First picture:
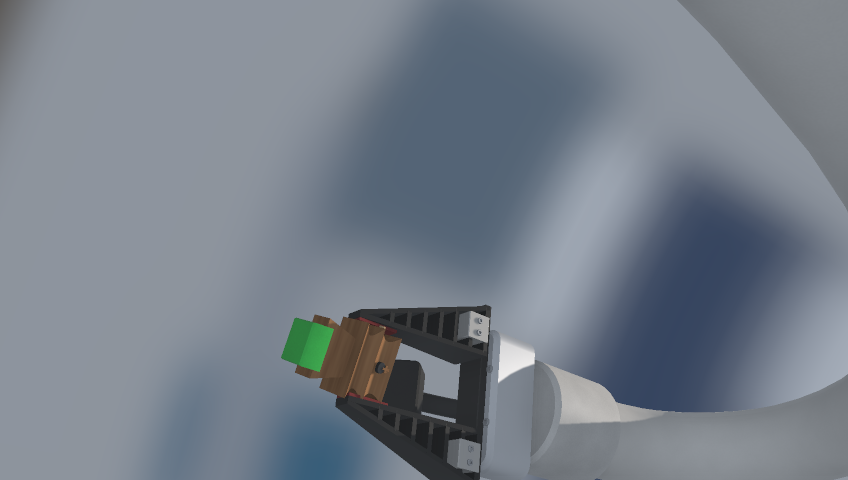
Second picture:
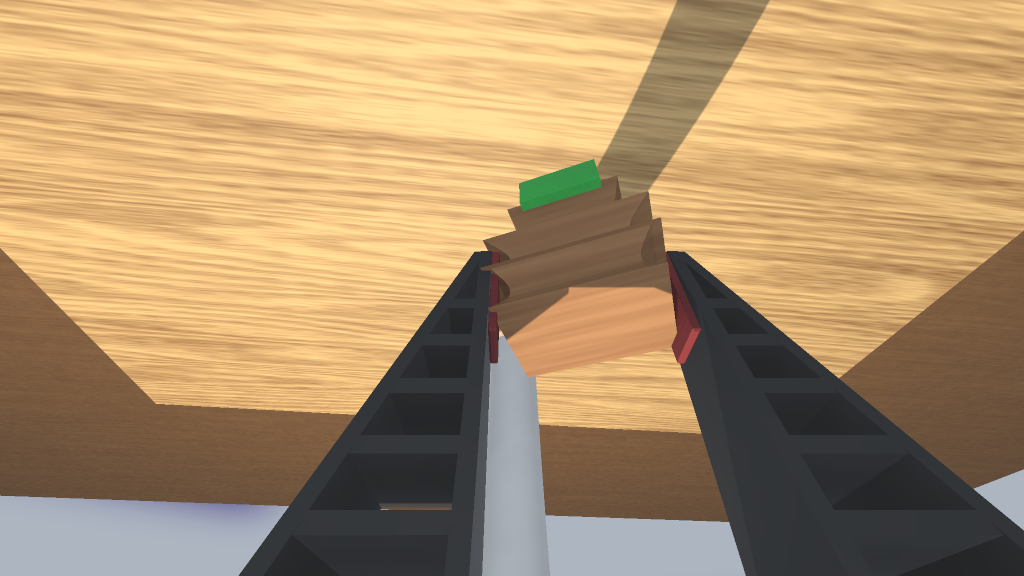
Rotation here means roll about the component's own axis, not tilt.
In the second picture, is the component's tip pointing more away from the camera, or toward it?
away

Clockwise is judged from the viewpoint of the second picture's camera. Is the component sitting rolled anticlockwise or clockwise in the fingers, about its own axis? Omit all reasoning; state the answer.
anticlockwise
